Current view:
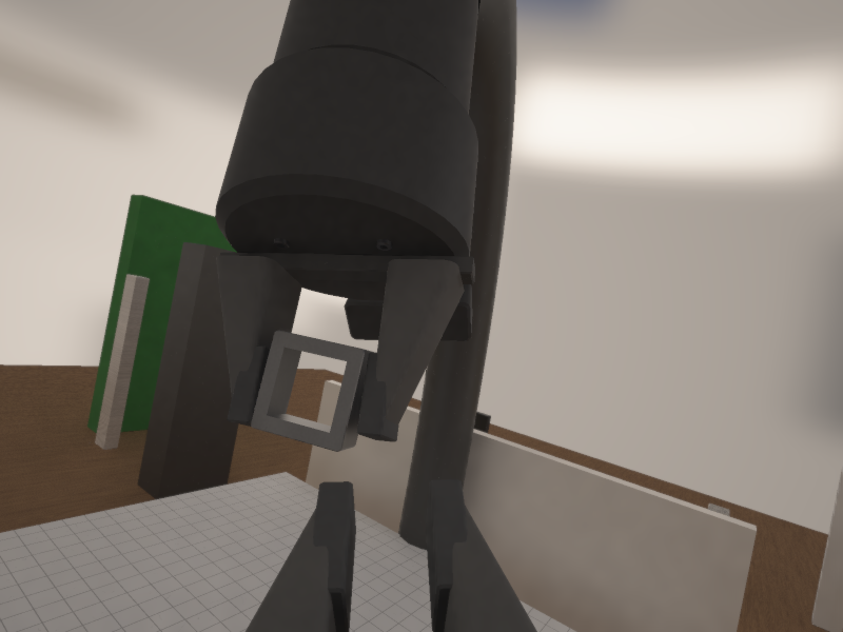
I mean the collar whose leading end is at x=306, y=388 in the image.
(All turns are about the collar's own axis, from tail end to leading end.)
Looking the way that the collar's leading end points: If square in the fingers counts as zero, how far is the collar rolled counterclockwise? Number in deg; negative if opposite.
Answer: 9

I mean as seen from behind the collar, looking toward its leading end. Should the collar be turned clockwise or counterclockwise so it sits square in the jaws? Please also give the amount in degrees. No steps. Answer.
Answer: Clockwise, 9 deg

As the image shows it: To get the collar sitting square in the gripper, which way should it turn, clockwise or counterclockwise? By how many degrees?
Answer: Counterclockwise, 9 deg
